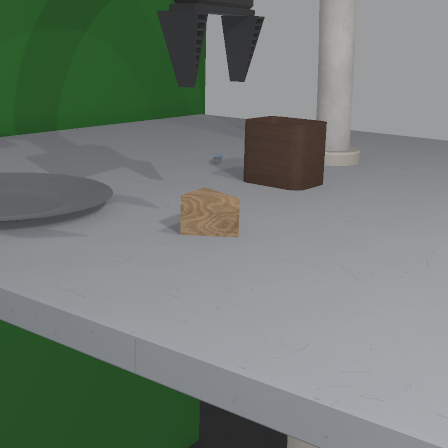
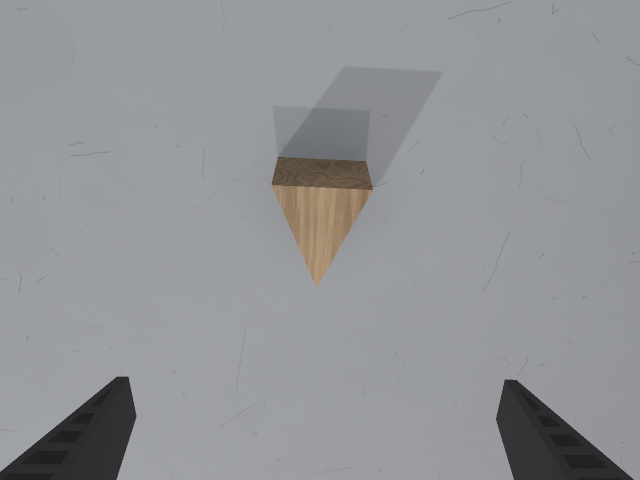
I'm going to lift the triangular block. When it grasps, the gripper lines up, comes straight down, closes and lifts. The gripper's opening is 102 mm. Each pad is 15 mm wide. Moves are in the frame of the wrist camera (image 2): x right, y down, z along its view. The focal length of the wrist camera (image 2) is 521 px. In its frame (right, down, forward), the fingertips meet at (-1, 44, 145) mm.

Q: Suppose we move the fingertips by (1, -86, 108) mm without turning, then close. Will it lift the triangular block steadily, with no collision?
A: Yes

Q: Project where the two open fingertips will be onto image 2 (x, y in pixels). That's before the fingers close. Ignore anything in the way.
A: (214, 152) and (425, 154)

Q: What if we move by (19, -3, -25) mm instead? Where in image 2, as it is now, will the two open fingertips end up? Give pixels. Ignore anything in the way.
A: (177, 416) and (621, 420)

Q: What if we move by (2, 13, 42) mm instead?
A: (180, 398) and (465, 400)

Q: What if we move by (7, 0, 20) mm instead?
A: (176, 377) and (499, 380)

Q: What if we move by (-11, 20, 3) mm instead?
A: (97, 463) and (457, 466)

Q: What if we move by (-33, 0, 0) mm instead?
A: (15, 396) and (382, 399)

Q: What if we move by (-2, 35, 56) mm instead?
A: (179, 443) and (444, 445)
